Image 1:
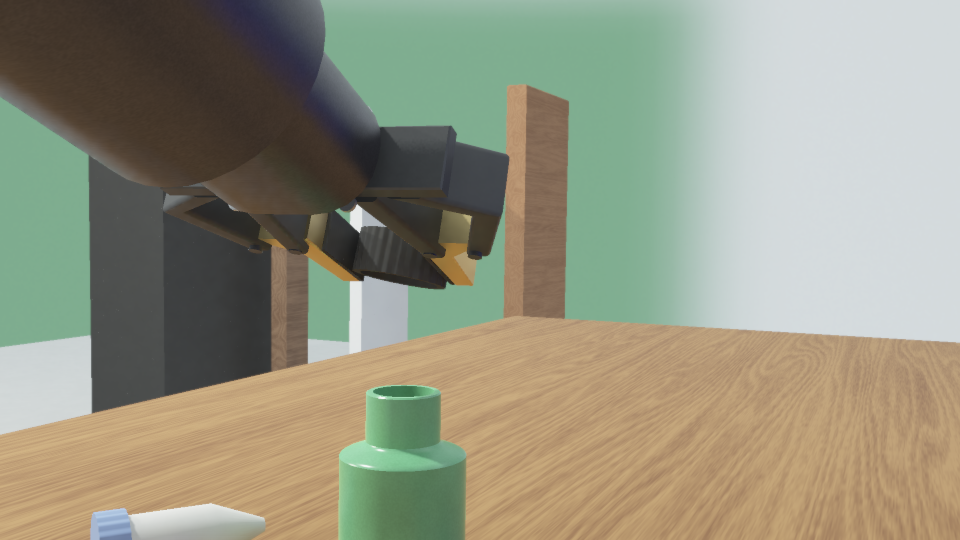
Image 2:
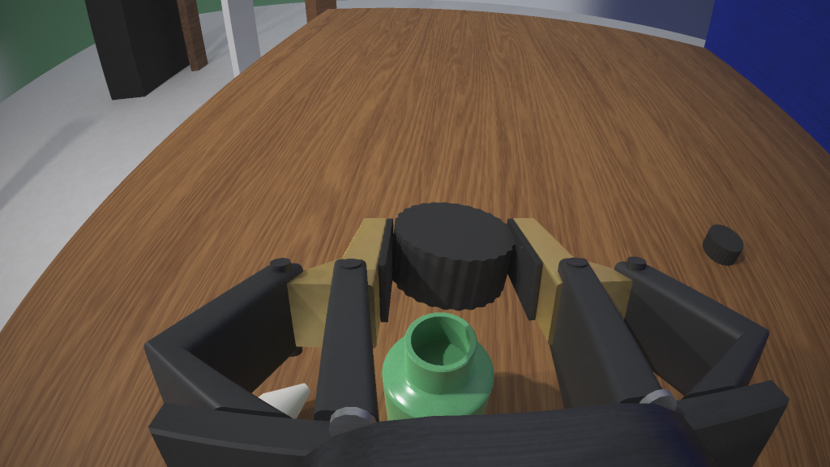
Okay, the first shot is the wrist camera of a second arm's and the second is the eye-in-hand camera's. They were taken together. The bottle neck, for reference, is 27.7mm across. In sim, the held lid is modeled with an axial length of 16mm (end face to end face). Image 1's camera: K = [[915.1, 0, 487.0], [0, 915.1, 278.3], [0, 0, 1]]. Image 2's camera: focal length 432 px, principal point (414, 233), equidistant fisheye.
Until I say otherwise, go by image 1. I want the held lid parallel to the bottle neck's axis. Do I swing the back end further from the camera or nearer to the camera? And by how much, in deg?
9° nearer
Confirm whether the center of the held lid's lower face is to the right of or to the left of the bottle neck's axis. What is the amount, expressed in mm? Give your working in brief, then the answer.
Lower end at (398, 279), bottle neck at (403, 391)
Gap along the axis ≈ 41.7 mm
Pushed straight on, it lands at (397, 393)
Its miss has a component of 5.7 px to the left
Scale that way ≈ 2.73 px/mm
Offset = 5.7 / 2.73 = 2.1 mm
Answer: 2.1 mm left
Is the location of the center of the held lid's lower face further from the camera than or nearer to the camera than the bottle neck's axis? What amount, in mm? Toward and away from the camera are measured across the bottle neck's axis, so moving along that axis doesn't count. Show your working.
Image 1: lower end at (398, 279), bottle neck at (403, 391)
Image 2: lower end at (447, 274), bottle neck at (440, 340)
Let g be the gap along the axis, d the offset away from image 1's camera, and s the offset to the right in image 1
s ≈ -2.1 mm
In image 1 it looks 40.1 mm out along the axis: 0.98 g + 0.18 d = 40.1
In image 2 it looks 19.5 mm out along the axis: 0.57 g + 0.72 d + 0.39 s = 19.5
Solving: g = 41.8 mm, d = -4.9 mm
Answer: 4.9 mm nearer
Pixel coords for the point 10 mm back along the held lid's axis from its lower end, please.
(404, 252)
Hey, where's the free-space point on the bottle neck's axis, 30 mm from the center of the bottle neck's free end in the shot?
(404, 310)
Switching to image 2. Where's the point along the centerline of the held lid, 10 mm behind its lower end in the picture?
(452, 245)
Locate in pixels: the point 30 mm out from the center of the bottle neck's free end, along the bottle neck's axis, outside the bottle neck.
(444, 287)
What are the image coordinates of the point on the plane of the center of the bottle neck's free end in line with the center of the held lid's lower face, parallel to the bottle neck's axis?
(441, 351)
